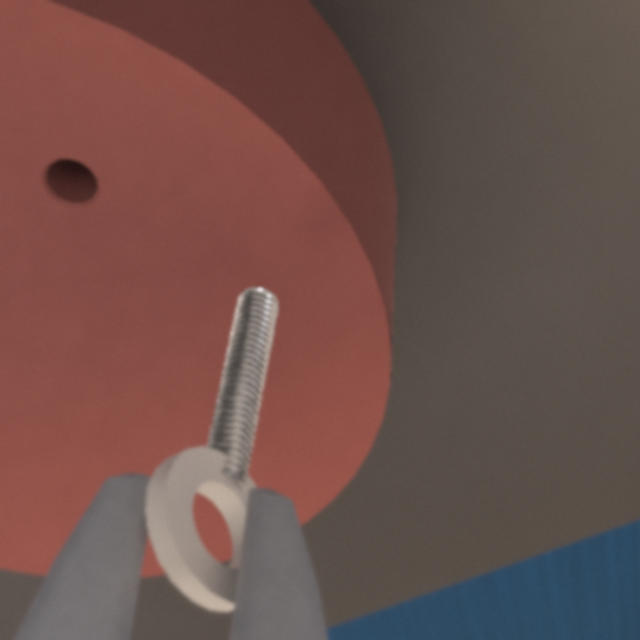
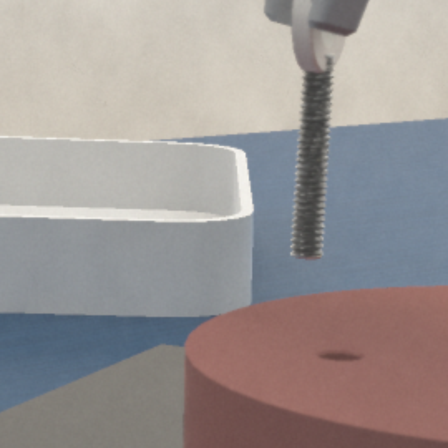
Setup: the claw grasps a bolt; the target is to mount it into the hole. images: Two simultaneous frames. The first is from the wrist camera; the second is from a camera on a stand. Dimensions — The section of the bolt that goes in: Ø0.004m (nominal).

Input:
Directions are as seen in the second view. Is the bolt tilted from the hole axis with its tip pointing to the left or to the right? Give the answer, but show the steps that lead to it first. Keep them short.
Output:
Tip at [306, 256]
20 mm back along its center line: [317, 85]
If it were straight, that would be at [312, 85]
The difference has a component of 5.2 px to the right
At about 8.6 px/mm, that's 5.2 / 8.6 = 0.6 mm
Its rear end leans asin(0.6 / 20) = 2° that way, so its tip points to the left
Answer: Left
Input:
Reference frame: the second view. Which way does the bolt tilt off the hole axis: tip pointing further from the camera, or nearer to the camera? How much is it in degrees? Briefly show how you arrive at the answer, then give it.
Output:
Tip at [306, 256]
20 mm back along its center line: [317, 85]
If it were straight, that would be at [312, 85]
The difference has a component of 0.3 px nearer to the camera
At about 0.8 px/mm, that's 0.3 / 0.8 = 0.4 mm
Its rear end leans asin(0.4 / 20) = 1° that way, so its tip points further from the camera
Answer: 1° further
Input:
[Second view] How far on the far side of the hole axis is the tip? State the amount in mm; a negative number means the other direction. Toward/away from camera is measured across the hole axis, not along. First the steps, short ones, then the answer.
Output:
The second view: tip at [306, 256], hole at [340, 355]
The first view: tip at [258, 301], hole at [71, 183]
Let g be the gap along the axis, d the offset away from the second view's camera, and s the offset to the right in the second view
s ≈ -4.3 mm
In the second view it looks 11.6 mm out along the axis: 0.98 g + 0.22 d = 11.6
In the first view it looks 19.8 mm across the axis (right is positive): 0.99 d - 0.14 s = 19.8
Solving: g = 7.5 mm, d = 19.4 mm
Answer: 19.4
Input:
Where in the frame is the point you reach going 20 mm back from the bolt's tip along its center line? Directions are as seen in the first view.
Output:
[228, 454]
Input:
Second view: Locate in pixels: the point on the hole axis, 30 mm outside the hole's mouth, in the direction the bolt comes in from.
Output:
[351, 80]
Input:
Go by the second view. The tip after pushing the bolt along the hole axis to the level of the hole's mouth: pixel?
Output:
[304, 318]
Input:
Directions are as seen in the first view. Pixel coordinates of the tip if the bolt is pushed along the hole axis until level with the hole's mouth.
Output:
[266, 253]
